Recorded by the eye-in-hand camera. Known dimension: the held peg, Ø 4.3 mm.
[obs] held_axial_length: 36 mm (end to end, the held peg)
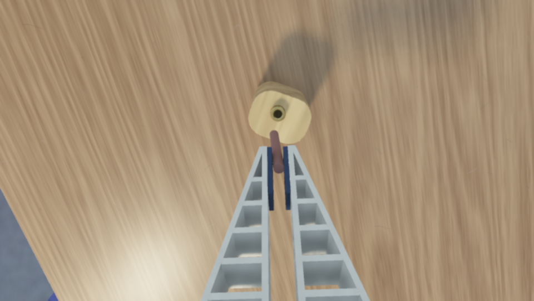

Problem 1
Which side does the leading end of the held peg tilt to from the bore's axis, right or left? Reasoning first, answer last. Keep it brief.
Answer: Leading end at (274, 134)
30 mm back along its center line: (278, 162)
If it were straight, that would be at (274, 156)
The difference has a component of 3.7 px right
At about 2.53 px/mm, that's 3.7 / 2.53 = 1.5 mm
Its back end leans asin(1.5 / 30) = 3° that way, so its leading end points left
Final answer: Left

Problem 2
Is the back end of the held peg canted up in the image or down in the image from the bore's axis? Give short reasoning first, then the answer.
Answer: Leading end at (274, 134)
30 mm back along its center line: (278, 162)
If it were straight, that would be at (274, 156)
The difference has a component of 5.8 px down in the image
At about 2.37 px/mm, that's 5.8 / 2.37 = 2.4 mm
Its back end leans asin(2.4 / 30) = 5° that way, so its leading end points up in the image
Final answer: Down

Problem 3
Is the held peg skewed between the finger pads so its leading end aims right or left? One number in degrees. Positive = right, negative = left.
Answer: -3
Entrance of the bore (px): (277, 114)
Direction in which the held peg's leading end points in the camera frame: [-0.04, -0.40, 0.92]

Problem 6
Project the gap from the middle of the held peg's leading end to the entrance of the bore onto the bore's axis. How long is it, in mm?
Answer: Unclear when looking along the axis: roughly 32 to 55 mm. A side view would help.
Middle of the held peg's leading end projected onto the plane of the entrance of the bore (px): (273, 112)
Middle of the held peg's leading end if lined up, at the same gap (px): (279, 136)
